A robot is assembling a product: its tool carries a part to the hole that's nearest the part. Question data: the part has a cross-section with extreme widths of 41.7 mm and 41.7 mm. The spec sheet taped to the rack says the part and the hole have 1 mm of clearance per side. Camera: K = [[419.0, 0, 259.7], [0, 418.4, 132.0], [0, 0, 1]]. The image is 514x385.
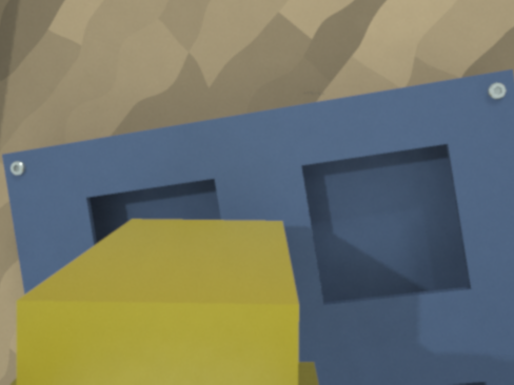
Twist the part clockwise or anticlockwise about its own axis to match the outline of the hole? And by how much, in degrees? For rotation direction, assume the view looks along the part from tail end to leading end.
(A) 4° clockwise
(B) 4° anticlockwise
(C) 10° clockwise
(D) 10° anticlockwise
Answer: D

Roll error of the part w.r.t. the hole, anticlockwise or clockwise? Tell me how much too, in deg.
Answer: 10° clockwise

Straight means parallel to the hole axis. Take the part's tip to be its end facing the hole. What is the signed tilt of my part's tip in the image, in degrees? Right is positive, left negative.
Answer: -6°

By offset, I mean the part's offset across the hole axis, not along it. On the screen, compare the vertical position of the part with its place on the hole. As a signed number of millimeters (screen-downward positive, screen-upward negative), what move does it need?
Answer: -5.1 mm

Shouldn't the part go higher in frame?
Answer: Yes
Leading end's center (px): (206, 294)
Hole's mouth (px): (159, 254)
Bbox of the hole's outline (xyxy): [86, 178, 236, 328]
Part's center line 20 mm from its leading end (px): (194, 329)
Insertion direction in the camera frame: [0.12, -0.02, 0.99]
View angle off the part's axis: 23°
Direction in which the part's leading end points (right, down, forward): [0.01, -0.02, 1.00]
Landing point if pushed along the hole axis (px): (219, 273)
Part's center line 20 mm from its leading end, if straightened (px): (184, 329)
